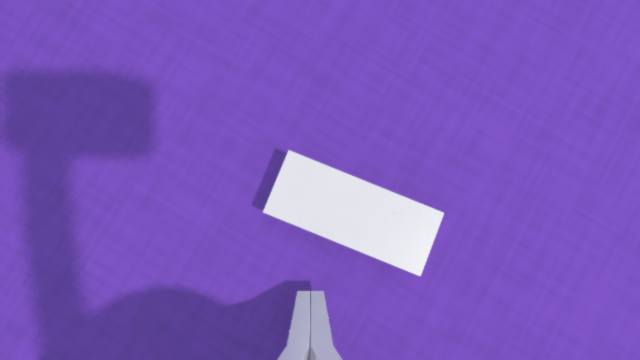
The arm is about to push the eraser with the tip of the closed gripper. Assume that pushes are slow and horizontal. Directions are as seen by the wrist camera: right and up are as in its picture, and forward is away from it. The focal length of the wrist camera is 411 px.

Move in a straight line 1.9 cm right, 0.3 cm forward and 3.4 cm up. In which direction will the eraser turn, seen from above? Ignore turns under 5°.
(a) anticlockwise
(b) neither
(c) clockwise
a

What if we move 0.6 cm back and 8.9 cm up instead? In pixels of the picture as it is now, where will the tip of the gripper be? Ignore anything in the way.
[309, 43]

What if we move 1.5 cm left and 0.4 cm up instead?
[266, 304]
